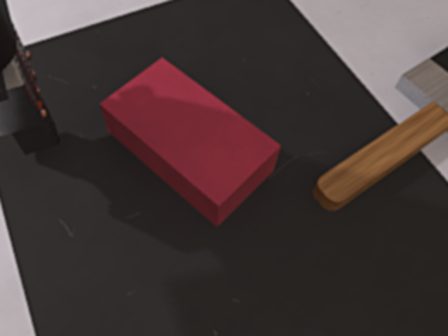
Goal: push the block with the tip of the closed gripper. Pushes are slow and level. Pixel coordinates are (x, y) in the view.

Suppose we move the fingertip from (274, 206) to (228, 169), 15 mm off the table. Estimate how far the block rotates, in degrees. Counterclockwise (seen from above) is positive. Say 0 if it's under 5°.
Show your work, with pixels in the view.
In the view, it goes mostly left.
The center of mass is at (188, 137).
The push's line passes through the center of mass.
Pushing left, through the center of mass, slides it with almost no turn.
Answer: 0
